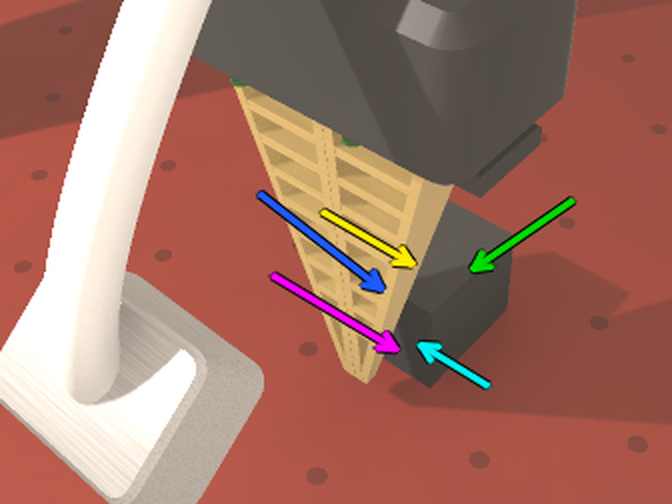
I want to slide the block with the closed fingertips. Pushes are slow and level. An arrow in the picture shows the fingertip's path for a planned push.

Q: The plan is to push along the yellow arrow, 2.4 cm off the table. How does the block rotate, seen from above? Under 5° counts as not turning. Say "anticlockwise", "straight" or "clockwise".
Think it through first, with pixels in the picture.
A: The push goes from [323, 212] to [411, 263].
In the picture, it goes mostly right.
The center of mass is at [434, 289]. Projected to the push's height, it's at [435, 277].
The push's line passes through the center of mass.
Pushing right, through the center of mass, slides it with almost no turn.
Answer: straight
